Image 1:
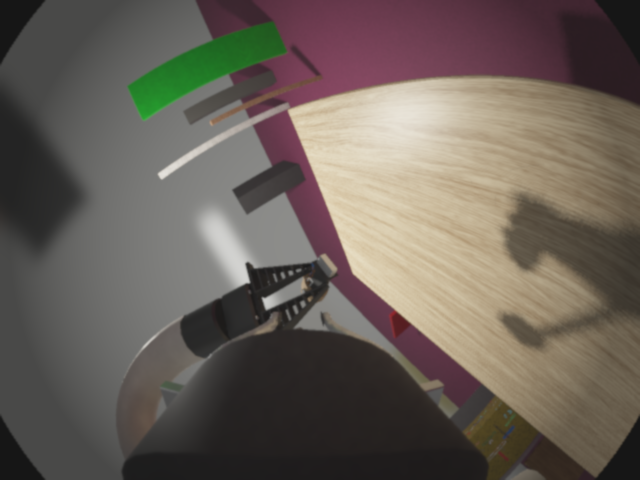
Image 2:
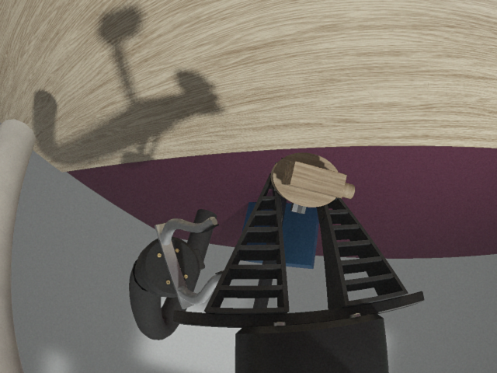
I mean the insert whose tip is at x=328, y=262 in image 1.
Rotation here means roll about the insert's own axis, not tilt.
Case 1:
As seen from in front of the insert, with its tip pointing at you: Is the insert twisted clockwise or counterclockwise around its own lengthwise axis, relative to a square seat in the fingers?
counterclockwise
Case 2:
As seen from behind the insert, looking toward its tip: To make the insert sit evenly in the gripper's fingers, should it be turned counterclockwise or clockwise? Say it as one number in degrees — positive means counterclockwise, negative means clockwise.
+13
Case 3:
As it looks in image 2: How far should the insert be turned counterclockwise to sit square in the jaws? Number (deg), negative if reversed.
+13
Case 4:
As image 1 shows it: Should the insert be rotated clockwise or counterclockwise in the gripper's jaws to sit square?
clockwise
